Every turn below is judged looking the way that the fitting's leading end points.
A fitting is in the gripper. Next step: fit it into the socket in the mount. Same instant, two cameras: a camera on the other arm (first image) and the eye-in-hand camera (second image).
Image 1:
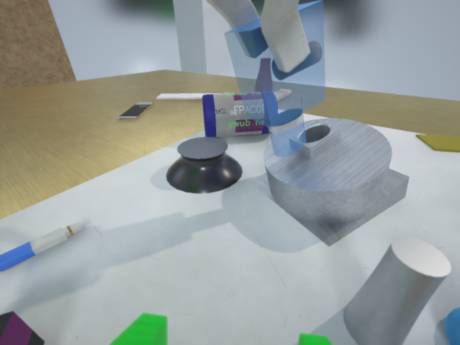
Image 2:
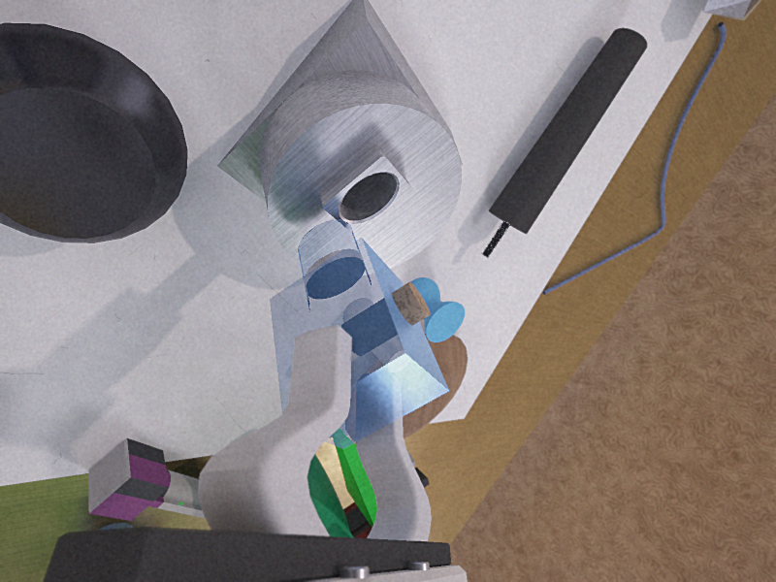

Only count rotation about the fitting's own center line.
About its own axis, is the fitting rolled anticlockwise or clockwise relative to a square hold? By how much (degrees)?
6.2° anticlockwise

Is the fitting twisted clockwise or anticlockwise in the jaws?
Anticlockwise
